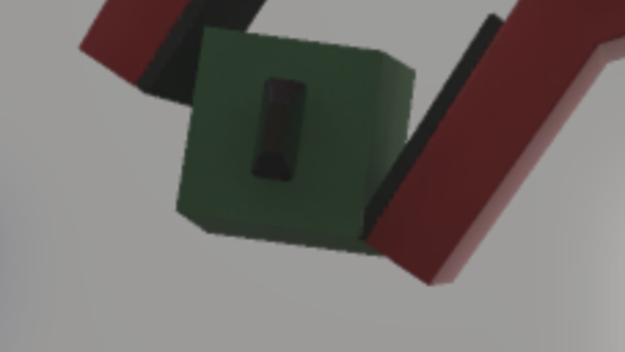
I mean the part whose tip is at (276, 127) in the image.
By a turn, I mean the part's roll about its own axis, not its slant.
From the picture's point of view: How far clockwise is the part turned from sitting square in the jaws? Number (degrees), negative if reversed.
-26
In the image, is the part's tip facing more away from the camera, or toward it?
toward
